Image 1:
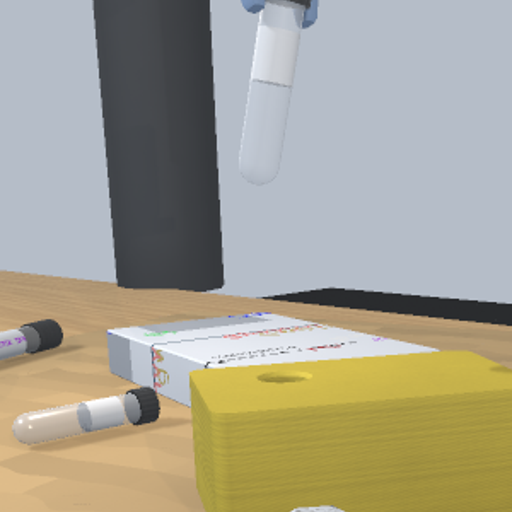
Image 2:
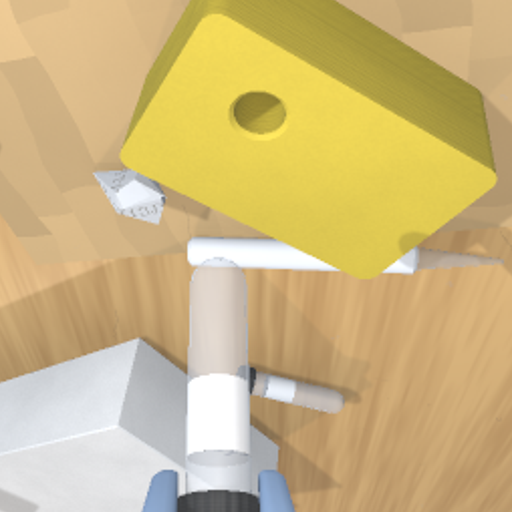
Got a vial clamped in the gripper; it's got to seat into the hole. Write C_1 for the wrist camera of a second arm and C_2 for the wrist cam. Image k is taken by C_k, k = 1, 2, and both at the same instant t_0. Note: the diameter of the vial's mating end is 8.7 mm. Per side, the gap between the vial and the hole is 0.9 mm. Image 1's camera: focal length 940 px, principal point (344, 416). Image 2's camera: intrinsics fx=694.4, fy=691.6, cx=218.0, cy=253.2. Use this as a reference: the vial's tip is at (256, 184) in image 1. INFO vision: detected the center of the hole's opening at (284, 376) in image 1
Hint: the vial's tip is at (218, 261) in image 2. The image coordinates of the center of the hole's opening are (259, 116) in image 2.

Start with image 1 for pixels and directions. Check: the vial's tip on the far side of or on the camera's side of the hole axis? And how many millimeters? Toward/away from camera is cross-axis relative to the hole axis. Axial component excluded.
1.2 mm to the far side
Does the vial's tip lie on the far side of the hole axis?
yes
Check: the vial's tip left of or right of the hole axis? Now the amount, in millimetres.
4.3 mm left
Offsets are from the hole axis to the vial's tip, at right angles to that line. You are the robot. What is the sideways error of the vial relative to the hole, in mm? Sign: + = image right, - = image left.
-4.3 mm
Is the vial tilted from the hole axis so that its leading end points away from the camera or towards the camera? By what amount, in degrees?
2° away
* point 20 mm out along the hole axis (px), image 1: (280, 286)
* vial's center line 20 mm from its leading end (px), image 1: (271, 86)
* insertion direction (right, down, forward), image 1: [0.02, 0.97, 0.25]
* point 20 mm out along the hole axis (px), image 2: (248, 185)
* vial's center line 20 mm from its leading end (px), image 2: (218, 382)
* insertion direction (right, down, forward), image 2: [0.13, -0.76, 0.64]
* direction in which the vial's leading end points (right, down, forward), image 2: [0.00, -0.85, 0.52]
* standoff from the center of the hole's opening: 41.6 mm
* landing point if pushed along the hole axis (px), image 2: (246, 100)
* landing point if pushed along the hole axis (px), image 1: (264, 376)
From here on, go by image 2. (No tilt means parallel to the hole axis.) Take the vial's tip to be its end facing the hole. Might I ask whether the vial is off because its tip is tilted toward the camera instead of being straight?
Yes
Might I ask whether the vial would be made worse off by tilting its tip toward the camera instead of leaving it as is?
Yes
